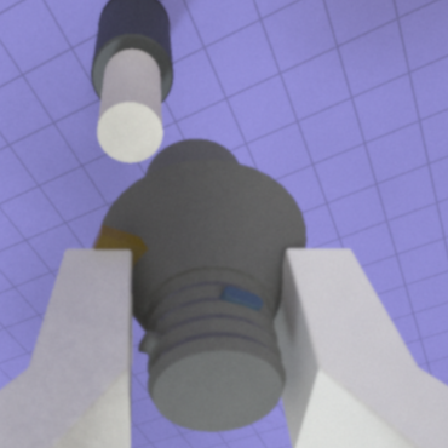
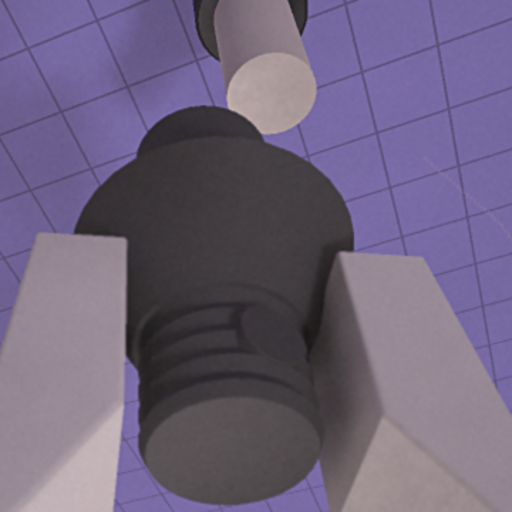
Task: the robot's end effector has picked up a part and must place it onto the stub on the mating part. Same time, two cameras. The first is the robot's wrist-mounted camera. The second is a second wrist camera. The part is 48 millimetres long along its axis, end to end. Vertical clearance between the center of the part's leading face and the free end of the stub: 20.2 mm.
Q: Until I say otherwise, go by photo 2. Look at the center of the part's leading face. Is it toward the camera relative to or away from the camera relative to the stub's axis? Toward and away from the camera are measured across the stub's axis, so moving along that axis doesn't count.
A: Toward
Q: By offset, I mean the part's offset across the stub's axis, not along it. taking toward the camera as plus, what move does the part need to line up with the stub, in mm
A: -3.1 mm
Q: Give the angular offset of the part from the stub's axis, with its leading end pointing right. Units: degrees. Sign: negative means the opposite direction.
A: 0
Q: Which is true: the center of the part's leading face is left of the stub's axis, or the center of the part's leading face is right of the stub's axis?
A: Left
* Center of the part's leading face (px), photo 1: (193, 182)
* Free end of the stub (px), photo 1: (129, 133)
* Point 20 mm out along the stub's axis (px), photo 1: (127, 184)
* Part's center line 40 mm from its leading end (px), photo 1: (211, 344)
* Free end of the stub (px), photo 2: (271, 94)
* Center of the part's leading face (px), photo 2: (201, 164)
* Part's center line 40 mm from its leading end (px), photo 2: (225, 387)
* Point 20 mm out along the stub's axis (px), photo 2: (289, 165)
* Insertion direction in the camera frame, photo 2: [0.00, -0.67, 0.74]
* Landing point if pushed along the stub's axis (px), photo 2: (193, 92)
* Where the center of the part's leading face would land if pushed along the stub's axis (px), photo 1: (187, 130)
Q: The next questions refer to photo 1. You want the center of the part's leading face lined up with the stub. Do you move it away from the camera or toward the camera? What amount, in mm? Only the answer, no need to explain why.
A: Away, 0.1 mm
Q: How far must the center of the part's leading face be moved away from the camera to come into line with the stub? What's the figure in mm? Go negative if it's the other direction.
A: +0.1
